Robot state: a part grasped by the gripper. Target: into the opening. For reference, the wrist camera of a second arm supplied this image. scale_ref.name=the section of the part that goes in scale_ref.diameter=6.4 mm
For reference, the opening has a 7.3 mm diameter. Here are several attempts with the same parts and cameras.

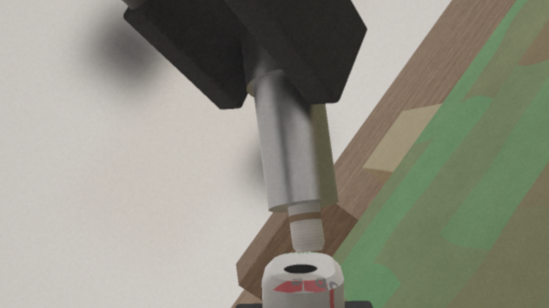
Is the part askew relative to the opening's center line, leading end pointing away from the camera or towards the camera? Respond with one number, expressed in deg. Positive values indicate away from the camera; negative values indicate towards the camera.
-17
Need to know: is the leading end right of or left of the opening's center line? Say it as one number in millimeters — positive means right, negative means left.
1.9
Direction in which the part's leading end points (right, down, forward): [0.13, 0.98, -0.14]

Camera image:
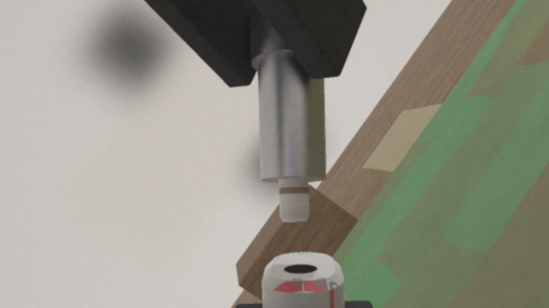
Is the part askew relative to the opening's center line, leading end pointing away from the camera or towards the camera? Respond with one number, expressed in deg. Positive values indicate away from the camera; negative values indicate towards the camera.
-12
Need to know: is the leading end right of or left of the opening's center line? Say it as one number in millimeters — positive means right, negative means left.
-1.0
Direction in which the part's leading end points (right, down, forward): [0.03, 1.00, -0.04]

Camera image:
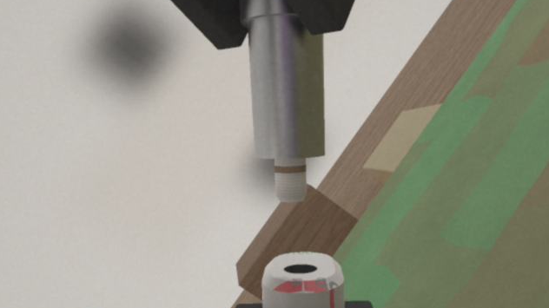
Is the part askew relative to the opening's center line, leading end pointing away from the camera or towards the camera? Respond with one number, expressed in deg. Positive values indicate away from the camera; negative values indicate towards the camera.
1
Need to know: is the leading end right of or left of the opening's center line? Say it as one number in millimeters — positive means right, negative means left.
-1.6
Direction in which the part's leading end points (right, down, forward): [0.02, 0.98, 0.18]

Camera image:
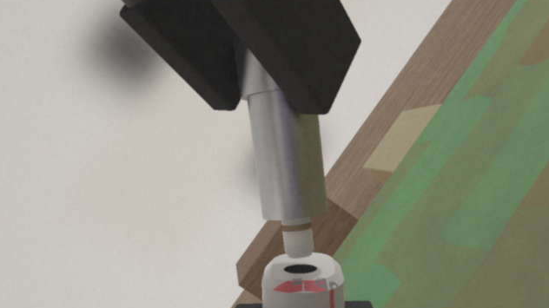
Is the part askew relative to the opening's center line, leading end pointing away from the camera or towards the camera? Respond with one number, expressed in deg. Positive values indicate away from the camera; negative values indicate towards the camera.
-3
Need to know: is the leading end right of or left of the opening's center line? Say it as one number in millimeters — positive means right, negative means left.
0.0
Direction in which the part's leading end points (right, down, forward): [0.11, 0.99, 0.12]

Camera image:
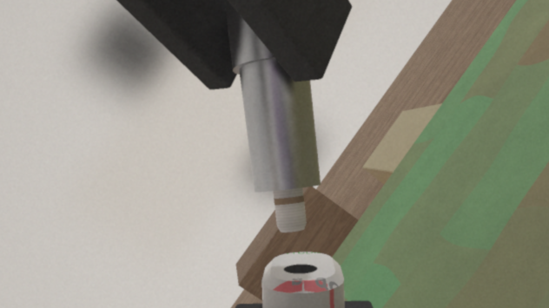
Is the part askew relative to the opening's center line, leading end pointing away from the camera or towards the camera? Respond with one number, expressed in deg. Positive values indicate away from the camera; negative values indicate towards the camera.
-5
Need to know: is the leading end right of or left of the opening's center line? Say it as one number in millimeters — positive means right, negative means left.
-1.6
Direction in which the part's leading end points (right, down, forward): [0.11, 0.99, 0.08]

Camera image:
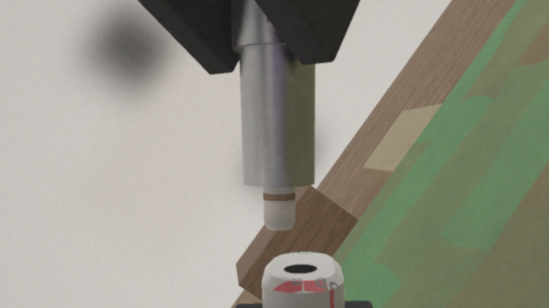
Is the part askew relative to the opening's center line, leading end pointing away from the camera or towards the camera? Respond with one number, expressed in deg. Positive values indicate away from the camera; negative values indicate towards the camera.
0
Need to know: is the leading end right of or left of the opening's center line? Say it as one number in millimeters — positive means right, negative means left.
-4.2
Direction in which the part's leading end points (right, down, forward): [0.00, 0.99, 0.16]

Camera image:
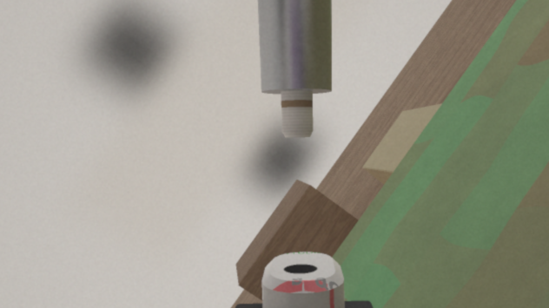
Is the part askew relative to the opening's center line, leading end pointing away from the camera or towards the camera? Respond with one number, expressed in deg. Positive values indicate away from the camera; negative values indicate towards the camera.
0
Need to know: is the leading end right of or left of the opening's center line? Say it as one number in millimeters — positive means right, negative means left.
0.0
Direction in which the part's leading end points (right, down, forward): [0.02, 0.99, 0.16]

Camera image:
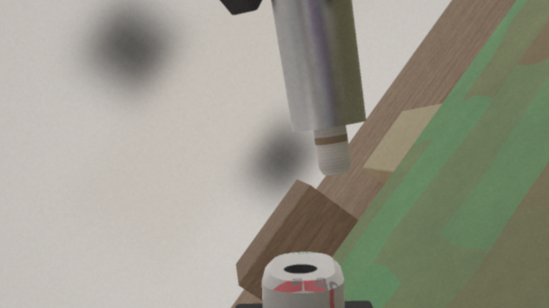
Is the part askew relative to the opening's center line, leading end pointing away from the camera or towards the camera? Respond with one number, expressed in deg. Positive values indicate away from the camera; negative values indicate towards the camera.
3
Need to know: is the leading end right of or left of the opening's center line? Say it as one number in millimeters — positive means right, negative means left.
7.6
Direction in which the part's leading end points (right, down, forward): [0.15, 0.97, 0.20]
